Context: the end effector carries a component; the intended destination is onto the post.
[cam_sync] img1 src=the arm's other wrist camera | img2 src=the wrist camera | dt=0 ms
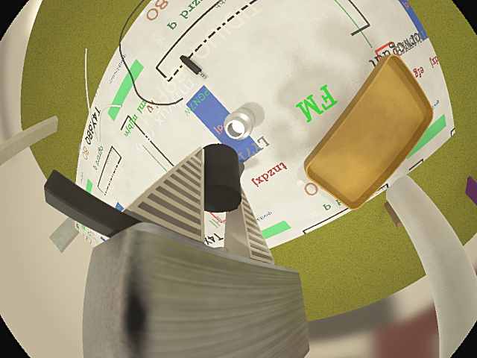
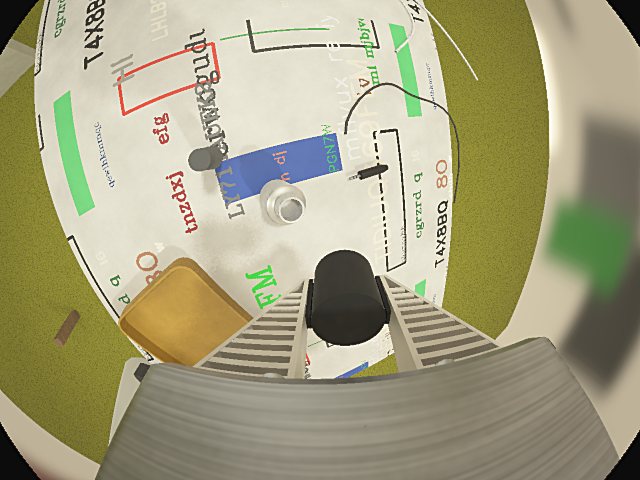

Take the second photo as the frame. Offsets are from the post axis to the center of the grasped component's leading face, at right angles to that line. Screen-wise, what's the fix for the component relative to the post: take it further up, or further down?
Take it further up on the screen.
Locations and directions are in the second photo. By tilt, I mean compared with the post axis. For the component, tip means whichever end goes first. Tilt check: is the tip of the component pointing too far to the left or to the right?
right
